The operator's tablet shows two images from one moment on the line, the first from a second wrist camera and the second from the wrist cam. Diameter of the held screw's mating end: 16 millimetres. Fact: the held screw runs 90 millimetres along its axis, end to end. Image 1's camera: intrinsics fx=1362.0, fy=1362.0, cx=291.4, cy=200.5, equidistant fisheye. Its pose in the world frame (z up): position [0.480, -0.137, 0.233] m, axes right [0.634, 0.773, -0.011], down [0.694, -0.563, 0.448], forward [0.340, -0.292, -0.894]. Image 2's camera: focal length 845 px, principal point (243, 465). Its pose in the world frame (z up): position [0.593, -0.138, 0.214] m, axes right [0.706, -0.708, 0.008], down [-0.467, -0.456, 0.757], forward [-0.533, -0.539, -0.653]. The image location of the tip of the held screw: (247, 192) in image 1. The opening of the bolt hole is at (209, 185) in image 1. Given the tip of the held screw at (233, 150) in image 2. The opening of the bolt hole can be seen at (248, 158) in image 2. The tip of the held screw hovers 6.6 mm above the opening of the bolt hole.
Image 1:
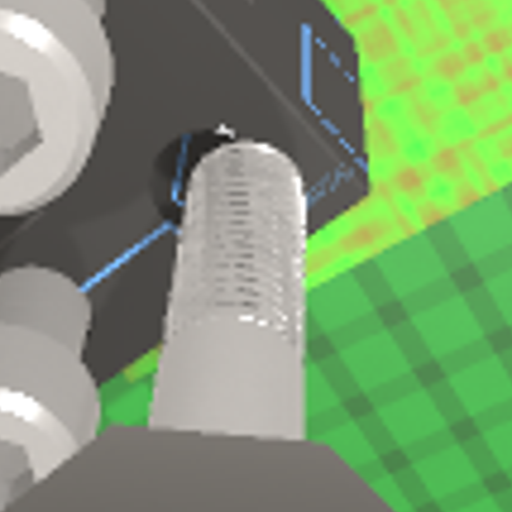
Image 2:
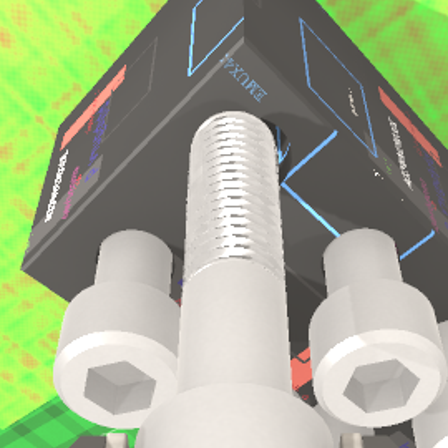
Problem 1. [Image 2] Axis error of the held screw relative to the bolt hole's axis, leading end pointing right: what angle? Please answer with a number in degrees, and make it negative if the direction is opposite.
0.0
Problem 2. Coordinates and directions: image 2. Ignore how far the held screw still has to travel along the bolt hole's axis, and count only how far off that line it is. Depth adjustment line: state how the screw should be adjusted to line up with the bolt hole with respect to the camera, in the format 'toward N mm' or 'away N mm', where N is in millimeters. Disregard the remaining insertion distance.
away 5.4 mm
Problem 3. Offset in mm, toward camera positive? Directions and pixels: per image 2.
5.4 mm
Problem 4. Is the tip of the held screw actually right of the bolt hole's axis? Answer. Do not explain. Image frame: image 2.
No
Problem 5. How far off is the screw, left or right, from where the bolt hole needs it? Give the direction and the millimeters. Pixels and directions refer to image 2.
2.7 mm left
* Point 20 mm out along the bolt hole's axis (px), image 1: (198, 255)
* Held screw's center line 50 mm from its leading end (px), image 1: (227, 410)
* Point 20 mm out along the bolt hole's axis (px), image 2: (249, 217)
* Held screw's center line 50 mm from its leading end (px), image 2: (234, 329)
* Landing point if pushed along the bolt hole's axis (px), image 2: (233, 132)
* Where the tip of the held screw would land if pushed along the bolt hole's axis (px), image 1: (249, 171)
